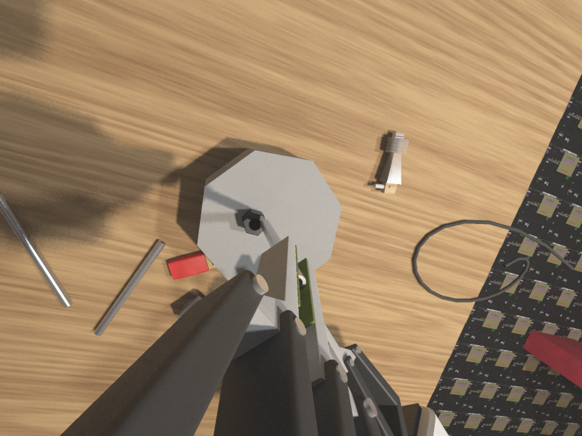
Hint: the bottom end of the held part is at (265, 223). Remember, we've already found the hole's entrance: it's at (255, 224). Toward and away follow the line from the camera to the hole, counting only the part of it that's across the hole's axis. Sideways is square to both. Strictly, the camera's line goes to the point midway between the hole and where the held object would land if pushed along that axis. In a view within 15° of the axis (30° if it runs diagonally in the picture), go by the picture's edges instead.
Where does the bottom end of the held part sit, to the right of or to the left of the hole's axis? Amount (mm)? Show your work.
Tip at (265, 223), hole at (255, 224)
Gap along the axis ≈ 11.4 mm
Pushed straight in, it lands at (262, 219)
Its miss has a component of 8.8 px right
Scale that way ≈ 1.44 px/mm
Offset = 8.8 / 1.44 = 6.1 mm
Answer: 6.1 mm right
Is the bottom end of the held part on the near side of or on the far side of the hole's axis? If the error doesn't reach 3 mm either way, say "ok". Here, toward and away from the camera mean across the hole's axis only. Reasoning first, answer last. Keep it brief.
Tip at (265, 223), hole at (255, 224)
Gap along the axis ≈ 11.4 mm
Pushed straight in, it lands at (262, 219)
Its miss has a component of 1.0 px to the near side
Scale that way ≈ 1.38 px/mm
Offset = 1.0 / 1.38 = 0.7 mm
Answer: ok
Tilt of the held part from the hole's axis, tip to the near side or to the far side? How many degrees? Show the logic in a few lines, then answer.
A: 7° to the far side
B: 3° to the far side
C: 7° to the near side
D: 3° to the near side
If it were straight, the held part would be seen about 18° from end-on
It's seen about 15° from end-on
Its rear end leans 18 - 15 = 3° to the near side, so its tip points to the far side
Answer: B
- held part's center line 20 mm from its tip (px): (269, 231)
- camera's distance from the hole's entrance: 21.9 cm
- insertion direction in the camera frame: [-0.22, -0.25, 0.94]
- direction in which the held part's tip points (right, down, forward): [-0.19, -0.21, 0.96]
